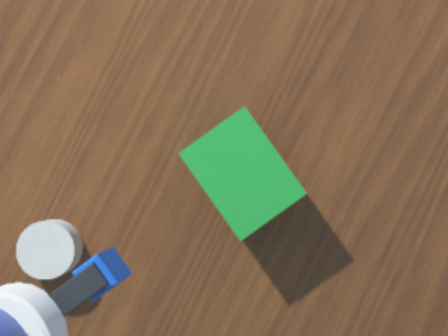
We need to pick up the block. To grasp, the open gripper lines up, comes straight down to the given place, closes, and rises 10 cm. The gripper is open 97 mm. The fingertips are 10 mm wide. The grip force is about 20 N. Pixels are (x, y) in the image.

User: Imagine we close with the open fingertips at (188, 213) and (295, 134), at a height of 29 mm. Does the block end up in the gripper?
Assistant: Yes.
